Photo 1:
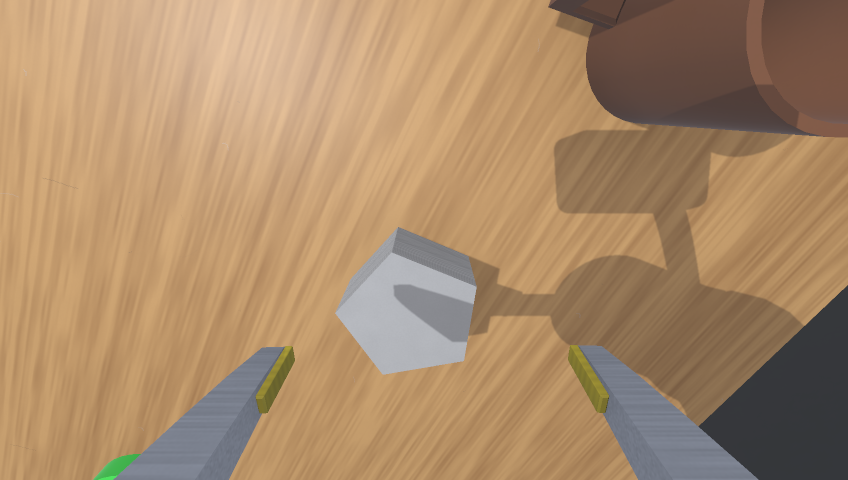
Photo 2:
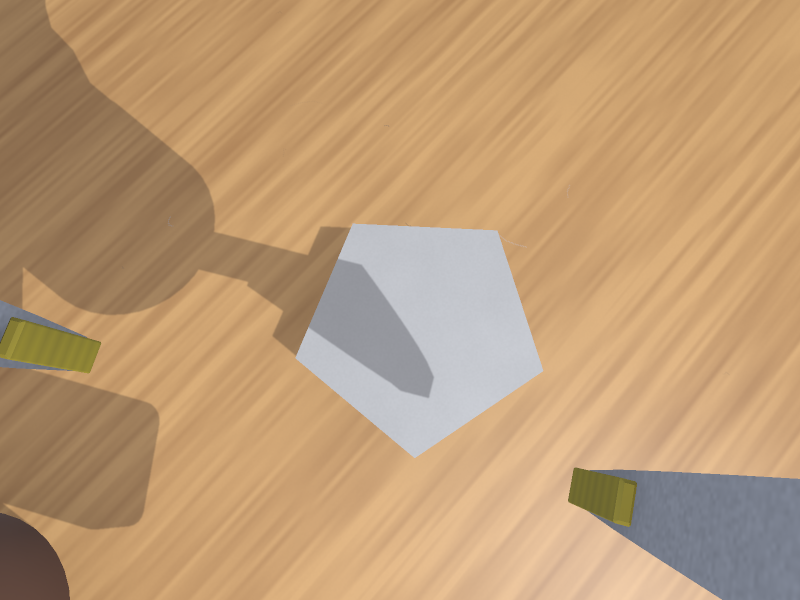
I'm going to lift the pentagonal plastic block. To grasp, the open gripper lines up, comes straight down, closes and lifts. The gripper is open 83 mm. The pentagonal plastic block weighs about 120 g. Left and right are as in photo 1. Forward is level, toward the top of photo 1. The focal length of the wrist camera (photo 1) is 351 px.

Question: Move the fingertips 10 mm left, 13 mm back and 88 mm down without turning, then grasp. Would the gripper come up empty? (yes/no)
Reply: no

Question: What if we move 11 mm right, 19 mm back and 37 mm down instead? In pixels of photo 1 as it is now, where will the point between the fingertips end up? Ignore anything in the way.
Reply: (456, 332)

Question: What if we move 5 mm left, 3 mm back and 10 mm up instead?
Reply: (413, 384)

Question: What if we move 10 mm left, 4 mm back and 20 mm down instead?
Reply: (401, 324)

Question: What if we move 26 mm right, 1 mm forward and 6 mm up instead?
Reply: (521, 363)

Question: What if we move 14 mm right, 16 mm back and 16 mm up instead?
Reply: (480, 437)

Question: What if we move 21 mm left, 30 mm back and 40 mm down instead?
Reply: (381, 348)

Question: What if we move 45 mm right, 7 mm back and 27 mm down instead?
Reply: (547, 321)
